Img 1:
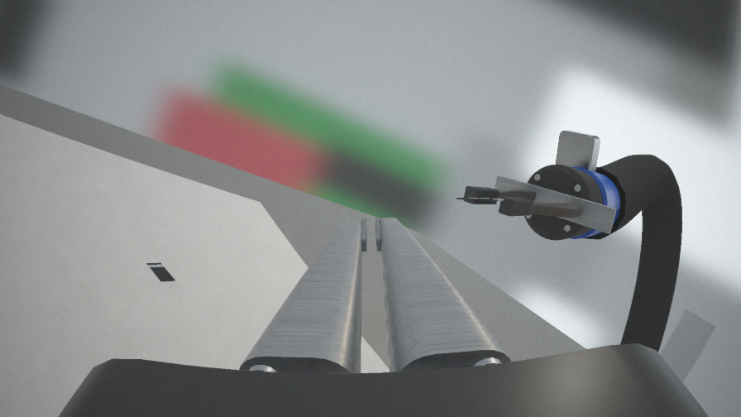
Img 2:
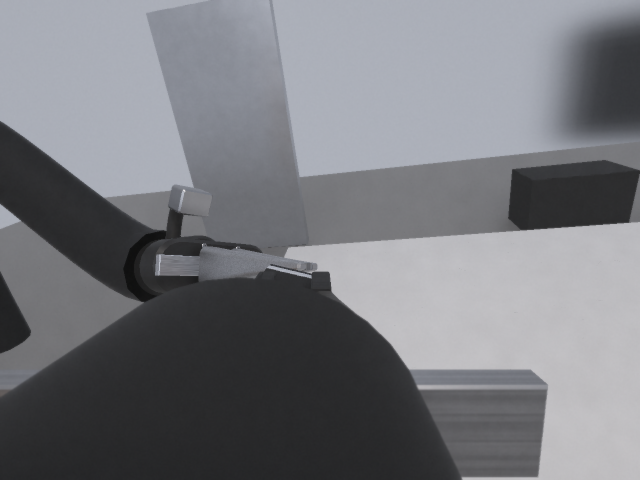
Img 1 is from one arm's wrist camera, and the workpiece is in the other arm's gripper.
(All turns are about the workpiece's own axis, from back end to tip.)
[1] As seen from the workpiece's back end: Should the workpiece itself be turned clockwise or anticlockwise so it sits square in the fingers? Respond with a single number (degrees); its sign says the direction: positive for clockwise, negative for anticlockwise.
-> -13
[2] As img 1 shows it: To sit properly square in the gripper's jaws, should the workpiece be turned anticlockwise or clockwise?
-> Clockwise
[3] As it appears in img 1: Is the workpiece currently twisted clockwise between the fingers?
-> No
